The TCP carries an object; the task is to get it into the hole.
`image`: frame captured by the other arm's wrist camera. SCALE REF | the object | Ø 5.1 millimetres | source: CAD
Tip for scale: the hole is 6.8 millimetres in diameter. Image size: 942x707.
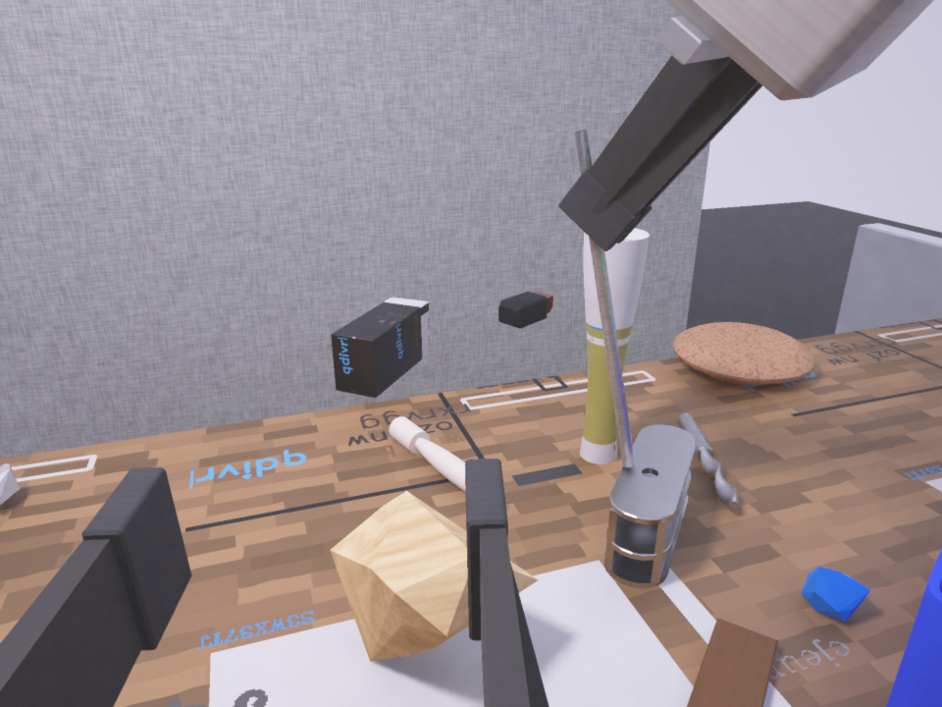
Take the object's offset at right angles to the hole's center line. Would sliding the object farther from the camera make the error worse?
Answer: Yes
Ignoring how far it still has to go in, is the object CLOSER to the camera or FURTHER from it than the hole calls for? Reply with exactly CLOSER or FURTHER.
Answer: FURTHER
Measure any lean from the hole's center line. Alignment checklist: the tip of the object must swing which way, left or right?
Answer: left
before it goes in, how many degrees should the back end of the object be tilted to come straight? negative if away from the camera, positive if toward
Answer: +2°
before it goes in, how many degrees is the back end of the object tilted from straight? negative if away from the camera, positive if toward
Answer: -2°
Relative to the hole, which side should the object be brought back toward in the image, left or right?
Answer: Right
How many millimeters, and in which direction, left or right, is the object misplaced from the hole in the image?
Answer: 9 mm, left
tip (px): (628, 464)
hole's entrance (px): (650, 472)
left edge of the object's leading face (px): (622, 464)
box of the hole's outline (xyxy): [641, 468, 658, 477]
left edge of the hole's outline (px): (641, 471)
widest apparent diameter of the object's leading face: 13 px
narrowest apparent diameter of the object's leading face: 6 px
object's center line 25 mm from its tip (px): (620, 409)
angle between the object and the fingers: 49°
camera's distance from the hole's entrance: 28.8 cm
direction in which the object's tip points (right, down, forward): [0.20, 0.93, 0.30]
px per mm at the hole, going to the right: 2.6
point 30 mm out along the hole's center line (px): (657, 407)
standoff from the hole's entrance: 1 mm
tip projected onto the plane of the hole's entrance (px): (628, 467)
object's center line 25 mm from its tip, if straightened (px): (634, 410)
